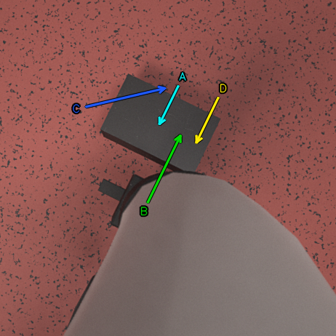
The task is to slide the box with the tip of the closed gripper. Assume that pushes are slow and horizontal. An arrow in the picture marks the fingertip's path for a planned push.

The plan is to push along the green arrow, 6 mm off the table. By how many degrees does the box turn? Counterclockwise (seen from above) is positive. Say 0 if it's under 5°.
30
